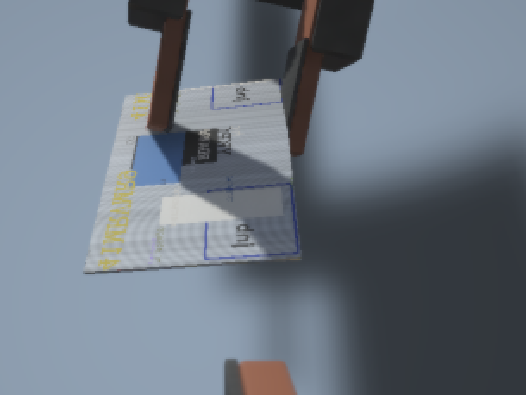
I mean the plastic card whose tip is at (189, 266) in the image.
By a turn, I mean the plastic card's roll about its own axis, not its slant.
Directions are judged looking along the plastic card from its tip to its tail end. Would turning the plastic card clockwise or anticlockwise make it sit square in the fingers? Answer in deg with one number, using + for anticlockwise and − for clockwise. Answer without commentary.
-21

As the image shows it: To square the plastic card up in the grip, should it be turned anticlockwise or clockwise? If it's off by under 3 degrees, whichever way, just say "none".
Clockwise

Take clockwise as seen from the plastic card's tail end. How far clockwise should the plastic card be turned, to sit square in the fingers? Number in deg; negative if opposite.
-21

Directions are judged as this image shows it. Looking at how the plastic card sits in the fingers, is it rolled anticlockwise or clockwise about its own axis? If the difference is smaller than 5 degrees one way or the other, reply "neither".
Anticlockwise
